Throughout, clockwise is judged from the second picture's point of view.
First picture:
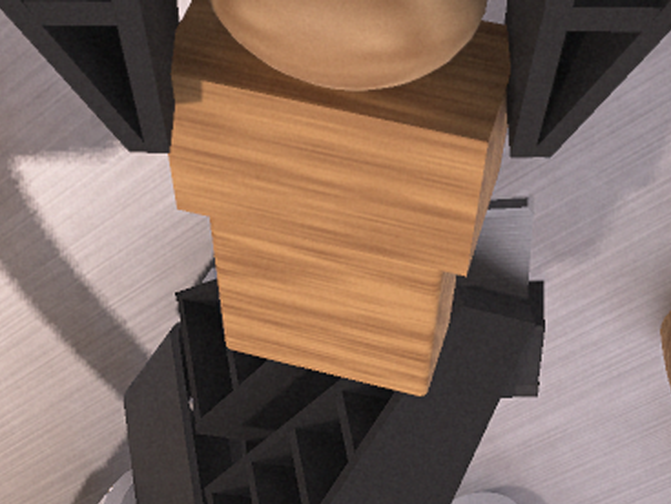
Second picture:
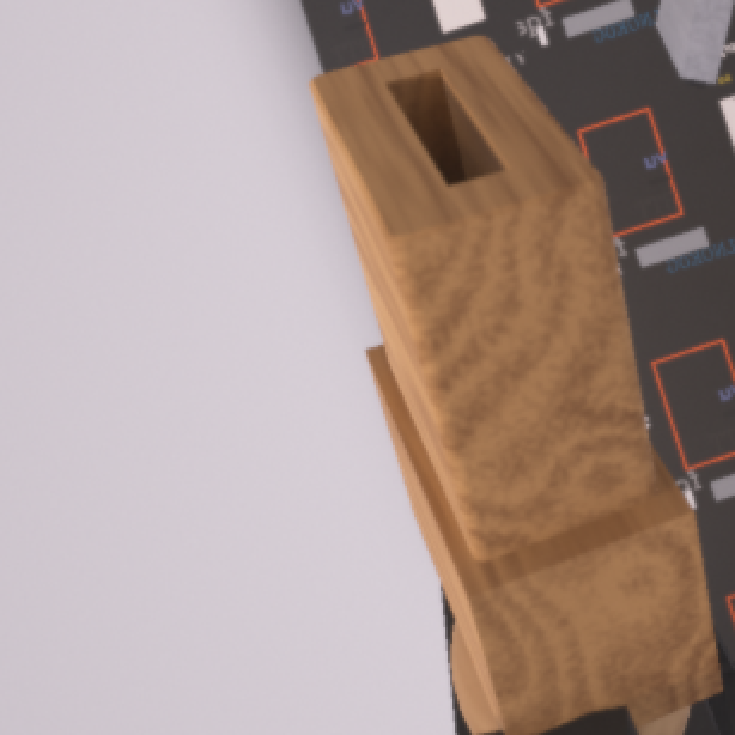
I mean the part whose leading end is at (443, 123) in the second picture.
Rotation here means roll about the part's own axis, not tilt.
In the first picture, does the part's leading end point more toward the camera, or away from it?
away
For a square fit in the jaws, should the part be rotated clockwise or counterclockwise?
clockwise
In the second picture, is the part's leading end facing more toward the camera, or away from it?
toward
